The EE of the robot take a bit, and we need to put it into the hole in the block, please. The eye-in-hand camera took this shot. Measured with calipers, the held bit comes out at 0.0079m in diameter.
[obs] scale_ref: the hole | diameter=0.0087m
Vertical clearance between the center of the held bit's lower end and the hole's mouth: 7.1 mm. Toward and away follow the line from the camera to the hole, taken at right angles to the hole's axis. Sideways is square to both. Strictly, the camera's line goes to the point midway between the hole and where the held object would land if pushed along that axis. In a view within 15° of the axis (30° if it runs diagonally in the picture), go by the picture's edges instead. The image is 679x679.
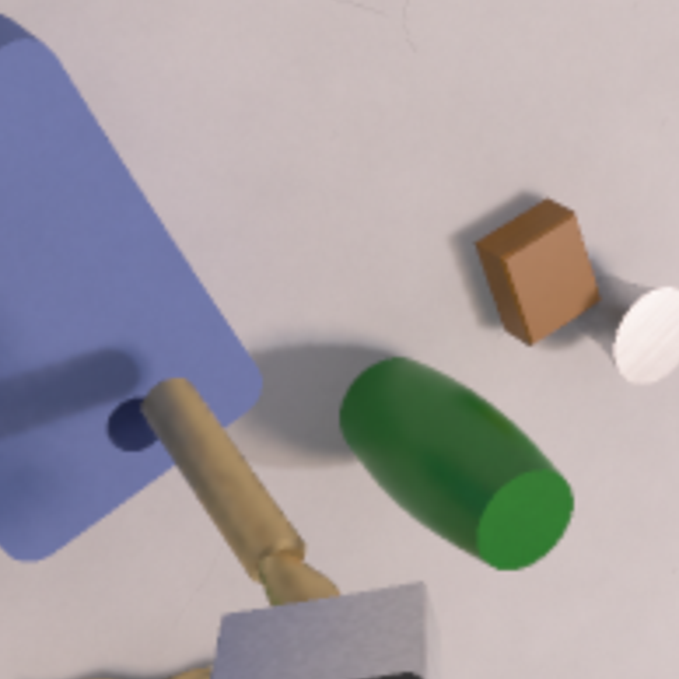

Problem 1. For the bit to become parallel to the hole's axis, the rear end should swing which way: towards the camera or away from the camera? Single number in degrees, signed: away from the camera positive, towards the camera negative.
-17
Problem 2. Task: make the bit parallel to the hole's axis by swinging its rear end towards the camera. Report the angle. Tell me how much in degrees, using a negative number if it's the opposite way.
17
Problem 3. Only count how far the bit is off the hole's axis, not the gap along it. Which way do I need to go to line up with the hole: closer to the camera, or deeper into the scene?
Deeper into the scene.
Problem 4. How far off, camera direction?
5.1 mm too close to the camera.
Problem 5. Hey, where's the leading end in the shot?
x=166, y=396
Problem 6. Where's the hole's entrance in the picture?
x=135, y=424
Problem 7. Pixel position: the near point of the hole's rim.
x=119, y=404
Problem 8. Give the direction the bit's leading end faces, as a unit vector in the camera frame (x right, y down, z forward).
[-0.51, -0.44, 0.74]
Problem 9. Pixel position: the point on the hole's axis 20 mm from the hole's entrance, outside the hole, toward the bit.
x=185, y=490
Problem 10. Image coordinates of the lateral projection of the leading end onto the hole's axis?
x=152, y=447
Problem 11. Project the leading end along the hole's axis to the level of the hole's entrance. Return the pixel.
x=149, y=375
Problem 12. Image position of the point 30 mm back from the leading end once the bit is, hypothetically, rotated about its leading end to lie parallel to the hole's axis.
x=253, y=500
